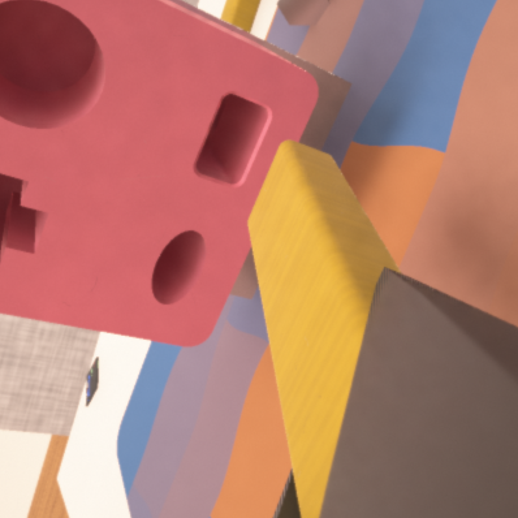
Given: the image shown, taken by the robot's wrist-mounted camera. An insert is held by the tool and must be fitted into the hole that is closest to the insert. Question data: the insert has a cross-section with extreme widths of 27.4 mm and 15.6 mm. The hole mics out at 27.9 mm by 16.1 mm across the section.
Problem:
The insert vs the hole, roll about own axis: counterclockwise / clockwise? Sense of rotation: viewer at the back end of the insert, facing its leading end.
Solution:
Counterclockwise
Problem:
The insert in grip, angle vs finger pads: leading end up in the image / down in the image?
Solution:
Up
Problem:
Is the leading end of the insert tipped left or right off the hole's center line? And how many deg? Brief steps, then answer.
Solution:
Leading end at (290, 193)
50 mm back along its center line: (324, 287)
If it were straight, that would be at (369, 280)
The difference has a component of 43.6 px left
At about 4.71 px/mm, that's 43.6 / 4.71 = 9.3 mm
Its back end leans asin(9.3 / 50) = 11° that way, so its leading end points right
Answer: 11° right
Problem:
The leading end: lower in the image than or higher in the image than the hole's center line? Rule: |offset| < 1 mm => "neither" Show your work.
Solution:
Leading end at (290, 193), hole at (233, 141)
Gap along the axis ≈ 44.4 mm
Pushed straight in, it lands at (247, 145)
Its miss has a component of 5.8 px down in the image
Scale that way ≈ 2.99 px/mm
Offset = 5.8 / 2.99 = 1.9 mm
Answer: Lower
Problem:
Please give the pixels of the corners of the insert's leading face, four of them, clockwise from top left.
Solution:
(283, 136), (337, 157), (297, 245), (244, 228)
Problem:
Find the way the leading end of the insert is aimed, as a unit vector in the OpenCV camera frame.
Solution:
[-0.22, -0.45, 0.87]
